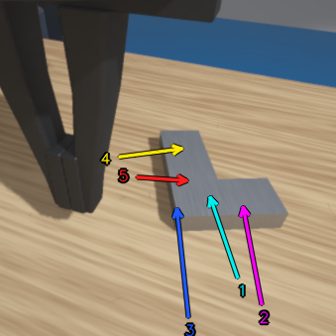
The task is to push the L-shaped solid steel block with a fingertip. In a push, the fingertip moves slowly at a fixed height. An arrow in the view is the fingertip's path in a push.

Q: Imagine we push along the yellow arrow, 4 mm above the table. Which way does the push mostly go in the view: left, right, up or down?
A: right

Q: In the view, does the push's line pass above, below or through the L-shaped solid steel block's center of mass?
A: Above it

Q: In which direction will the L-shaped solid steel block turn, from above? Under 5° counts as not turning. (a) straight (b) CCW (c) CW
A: c
